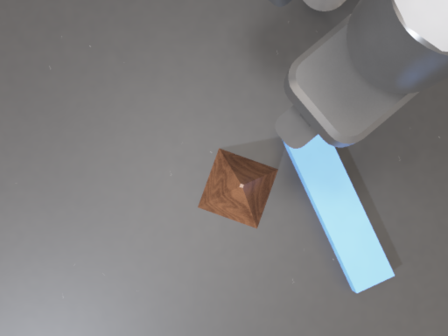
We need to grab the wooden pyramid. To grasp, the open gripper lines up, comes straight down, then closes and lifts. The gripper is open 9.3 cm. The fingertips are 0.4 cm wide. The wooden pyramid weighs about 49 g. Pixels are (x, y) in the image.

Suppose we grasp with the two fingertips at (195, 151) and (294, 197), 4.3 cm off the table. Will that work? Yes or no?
Yes
